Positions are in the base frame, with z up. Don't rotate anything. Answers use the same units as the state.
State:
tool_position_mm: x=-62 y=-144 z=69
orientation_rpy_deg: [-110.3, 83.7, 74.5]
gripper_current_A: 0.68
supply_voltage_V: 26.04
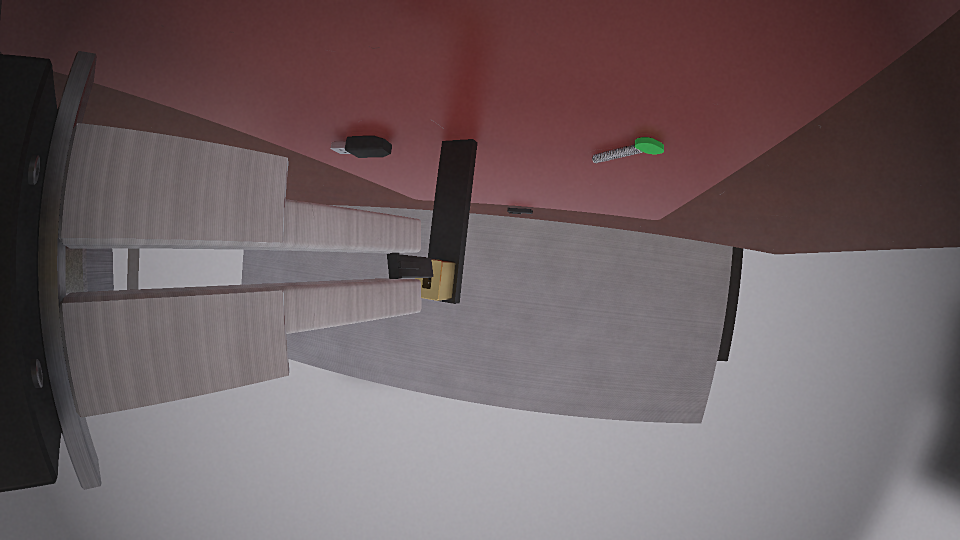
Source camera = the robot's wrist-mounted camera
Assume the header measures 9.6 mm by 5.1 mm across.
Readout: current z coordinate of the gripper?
69 mm

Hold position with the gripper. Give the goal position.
x=-62 y=-144 z=69

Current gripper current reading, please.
0.68 A
